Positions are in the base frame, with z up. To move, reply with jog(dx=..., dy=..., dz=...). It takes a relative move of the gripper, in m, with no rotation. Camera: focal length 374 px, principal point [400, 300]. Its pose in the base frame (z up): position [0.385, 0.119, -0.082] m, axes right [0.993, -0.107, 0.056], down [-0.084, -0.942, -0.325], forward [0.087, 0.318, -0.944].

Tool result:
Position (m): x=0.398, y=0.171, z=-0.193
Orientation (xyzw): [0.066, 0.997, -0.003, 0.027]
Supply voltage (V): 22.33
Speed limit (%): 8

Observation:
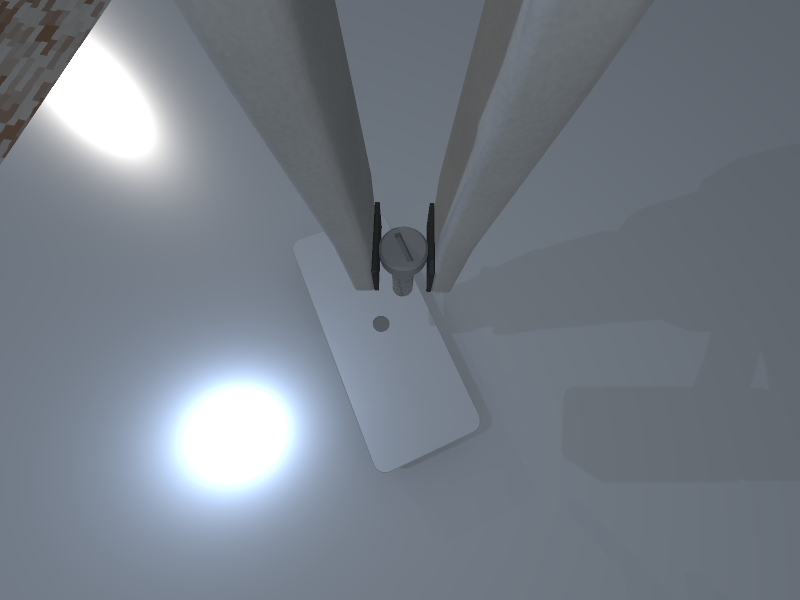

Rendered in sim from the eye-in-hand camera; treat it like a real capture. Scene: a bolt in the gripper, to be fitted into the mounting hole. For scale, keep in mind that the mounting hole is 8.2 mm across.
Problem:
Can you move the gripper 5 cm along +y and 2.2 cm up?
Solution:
jog(dx=0.000, dy=0.050, dz=0.022)

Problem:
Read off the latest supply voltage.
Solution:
22.33 V
